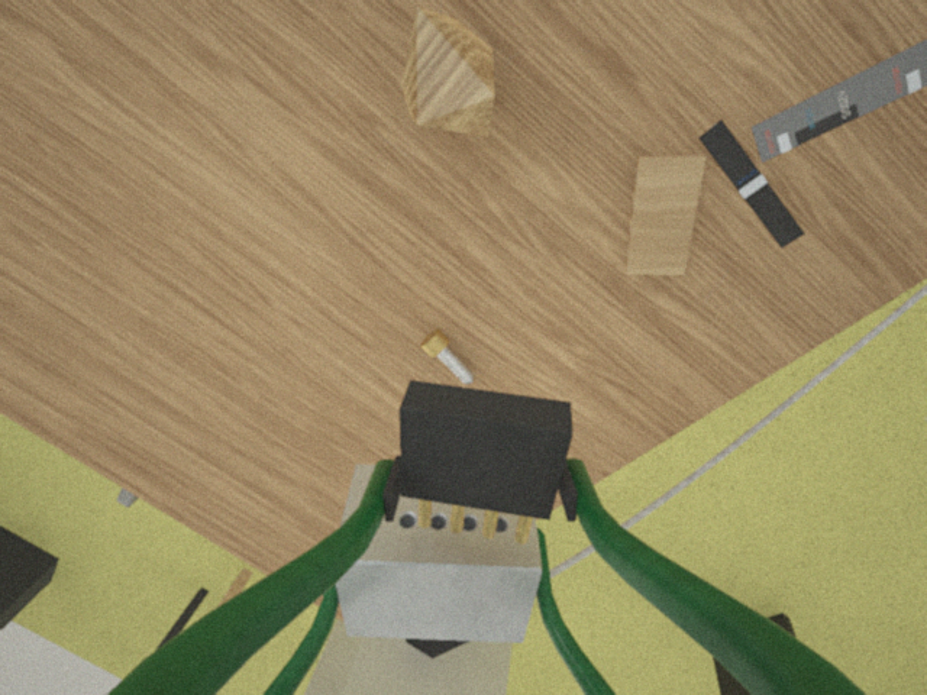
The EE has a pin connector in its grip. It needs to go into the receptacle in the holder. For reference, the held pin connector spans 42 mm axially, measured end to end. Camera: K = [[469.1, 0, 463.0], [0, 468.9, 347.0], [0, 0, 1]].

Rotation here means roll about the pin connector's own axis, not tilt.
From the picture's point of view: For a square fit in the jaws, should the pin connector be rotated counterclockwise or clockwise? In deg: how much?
Counterclockwise, 7°
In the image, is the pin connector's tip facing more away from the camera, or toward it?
Away
